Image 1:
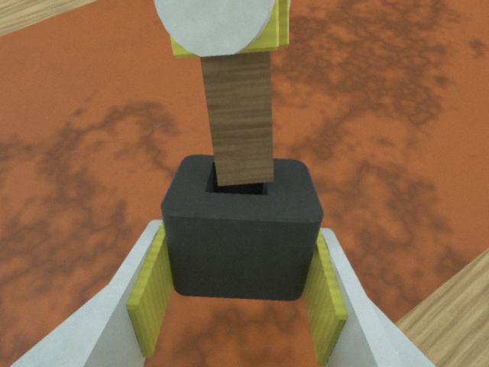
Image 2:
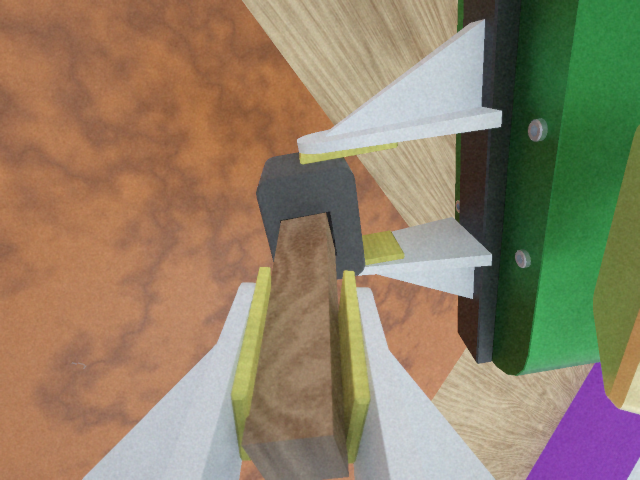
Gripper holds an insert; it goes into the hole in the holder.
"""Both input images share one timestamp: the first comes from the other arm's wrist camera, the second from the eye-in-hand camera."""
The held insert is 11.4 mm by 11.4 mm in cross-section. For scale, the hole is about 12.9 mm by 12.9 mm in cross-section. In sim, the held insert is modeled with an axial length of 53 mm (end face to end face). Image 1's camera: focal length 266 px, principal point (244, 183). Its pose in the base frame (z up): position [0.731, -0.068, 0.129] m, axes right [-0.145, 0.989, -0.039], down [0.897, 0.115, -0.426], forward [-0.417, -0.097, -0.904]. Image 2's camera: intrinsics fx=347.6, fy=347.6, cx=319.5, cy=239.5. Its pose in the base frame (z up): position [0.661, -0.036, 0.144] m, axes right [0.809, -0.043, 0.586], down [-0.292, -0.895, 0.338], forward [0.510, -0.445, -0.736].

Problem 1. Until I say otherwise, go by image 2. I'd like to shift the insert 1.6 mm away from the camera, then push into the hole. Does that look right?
Not yet. Tilt the insert's back end 4.2° right and 7.6° towards the camera, pivoting on its tip. Turn it 3.2° clockwise, as seen from its back end. Then make that move, and push it straight in.
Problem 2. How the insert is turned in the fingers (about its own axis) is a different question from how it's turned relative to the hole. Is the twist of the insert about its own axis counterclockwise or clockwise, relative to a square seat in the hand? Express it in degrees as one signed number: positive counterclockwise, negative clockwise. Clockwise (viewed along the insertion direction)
15.6
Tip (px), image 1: (245, 171)
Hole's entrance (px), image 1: (237, 177)
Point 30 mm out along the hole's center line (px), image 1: (243, 21)
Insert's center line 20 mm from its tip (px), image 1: (236, 75)
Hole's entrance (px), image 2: (309, 238)
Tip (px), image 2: (308, 235)
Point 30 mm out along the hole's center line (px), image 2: (315, 310)
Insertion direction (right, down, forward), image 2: [-0.07, -0.44, 0.89]
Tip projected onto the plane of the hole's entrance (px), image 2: (308, 233)
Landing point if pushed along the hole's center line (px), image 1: (244, 177)
